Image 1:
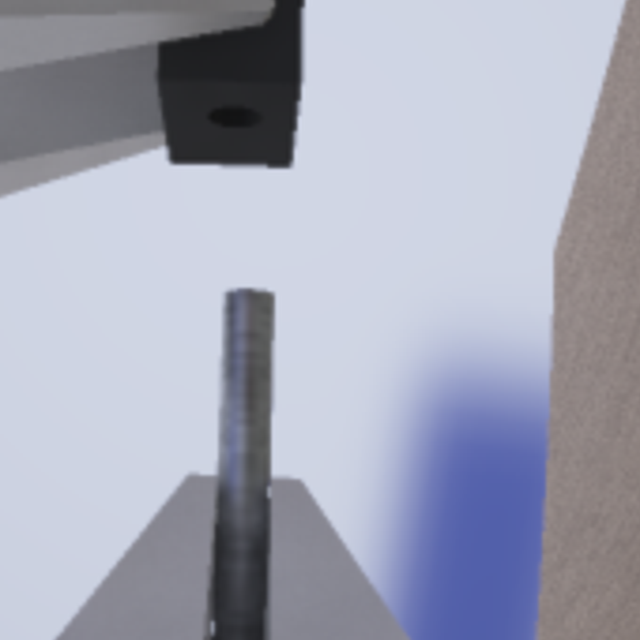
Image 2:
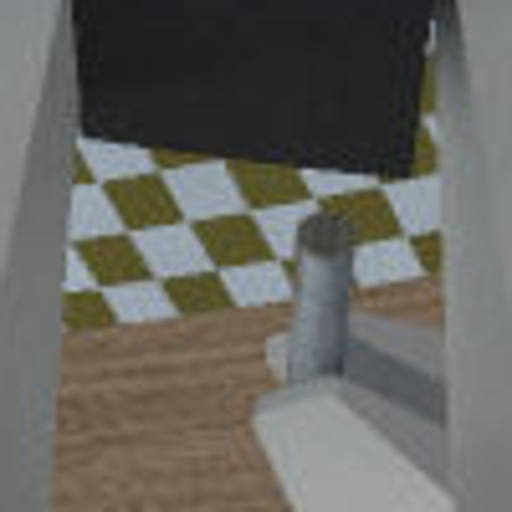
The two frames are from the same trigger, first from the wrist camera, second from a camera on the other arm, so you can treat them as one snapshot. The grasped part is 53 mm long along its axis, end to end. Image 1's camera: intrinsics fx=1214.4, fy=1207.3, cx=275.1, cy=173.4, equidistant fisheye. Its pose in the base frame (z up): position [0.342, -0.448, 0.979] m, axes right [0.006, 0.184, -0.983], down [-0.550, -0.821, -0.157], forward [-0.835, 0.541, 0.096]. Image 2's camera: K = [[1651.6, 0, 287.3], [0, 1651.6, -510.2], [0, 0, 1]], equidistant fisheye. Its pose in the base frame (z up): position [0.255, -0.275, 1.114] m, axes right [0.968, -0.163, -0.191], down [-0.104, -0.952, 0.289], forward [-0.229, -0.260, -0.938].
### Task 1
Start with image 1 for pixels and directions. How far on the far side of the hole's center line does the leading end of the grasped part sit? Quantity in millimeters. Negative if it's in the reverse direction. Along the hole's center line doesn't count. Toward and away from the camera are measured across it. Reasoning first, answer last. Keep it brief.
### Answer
Image 1: tip at x=249, y=295, hole at x=235, y=117
Image 2: tip at x=326, y=234, hole at x=299, y=89
Let g be the gap along the axis, d the offset away from image 1's camera, and s the offset to the right in image 1
s ≈ 2.6 mm
In image 1 it looks 20.7 mm out along the axis: 0.92 g + 0.39 d = 20.7
In image 2 it looks 3.4 mm across the axis (right is positive): -1.0 d + 0.08 s = 3.4
Solving: g = 23.9 mm, d = -3.2 mm
=> -3.2
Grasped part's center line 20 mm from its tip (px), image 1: x=243, y=465
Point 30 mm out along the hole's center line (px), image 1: x=224, y=351
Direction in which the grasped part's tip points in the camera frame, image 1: [0.02, -0.94, 0.34]
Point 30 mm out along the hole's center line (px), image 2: x=289, y=287
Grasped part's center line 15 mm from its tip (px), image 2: x=319, y=318
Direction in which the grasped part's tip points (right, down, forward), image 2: [0.03, -0.89, -0.45]
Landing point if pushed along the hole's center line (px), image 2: x=338, y=72
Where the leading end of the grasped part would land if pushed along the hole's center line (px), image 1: x=256, y=108
